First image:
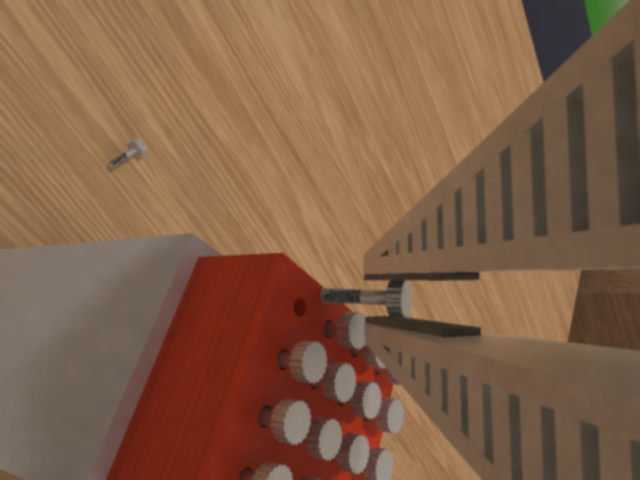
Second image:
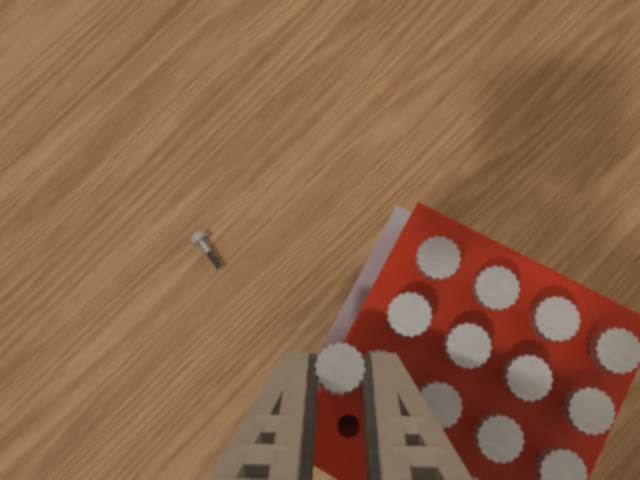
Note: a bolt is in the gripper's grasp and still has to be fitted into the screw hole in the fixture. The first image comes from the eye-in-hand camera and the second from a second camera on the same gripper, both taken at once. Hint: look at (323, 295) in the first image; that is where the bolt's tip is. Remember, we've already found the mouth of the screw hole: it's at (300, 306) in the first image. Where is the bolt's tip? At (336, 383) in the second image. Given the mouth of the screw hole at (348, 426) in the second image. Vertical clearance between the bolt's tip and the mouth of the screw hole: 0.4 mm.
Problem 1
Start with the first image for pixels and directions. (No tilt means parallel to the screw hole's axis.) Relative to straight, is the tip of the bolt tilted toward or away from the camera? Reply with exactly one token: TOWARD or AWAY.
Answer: TOWARD
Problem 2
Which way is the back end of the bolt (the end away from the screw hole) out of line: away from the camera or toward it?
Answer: Away from the camera
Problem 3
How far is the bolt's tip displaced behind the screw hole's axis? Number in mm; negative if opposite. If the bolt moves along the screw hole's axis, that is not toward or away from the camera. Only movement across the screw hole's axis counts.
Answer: 7
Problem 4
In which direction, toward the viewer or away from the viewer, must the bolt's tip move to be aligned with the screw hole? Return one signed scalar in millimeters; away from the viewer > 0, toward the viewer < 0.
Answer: -7
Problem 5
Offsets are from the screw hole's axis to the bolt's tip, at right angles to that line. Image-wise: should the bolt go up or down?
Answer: Down
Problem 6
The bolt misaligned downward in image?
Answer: No
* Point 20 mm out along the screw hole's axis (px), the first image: (391, 309)
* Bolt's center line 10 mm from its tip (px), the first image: (370, 297)
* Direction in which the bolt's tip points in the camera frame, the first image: [-0.91, 0.00, 0.42]
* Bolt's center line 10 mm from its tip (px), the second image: (338, 374)
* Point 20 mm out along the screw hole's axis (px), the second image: (350, 448)
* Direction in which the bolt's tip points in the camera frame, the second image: [0.00, 0.37, 0.93]
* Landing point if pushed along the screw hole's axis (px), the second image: (336, 383)
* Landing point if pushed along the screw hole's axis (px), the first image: (322, 295)
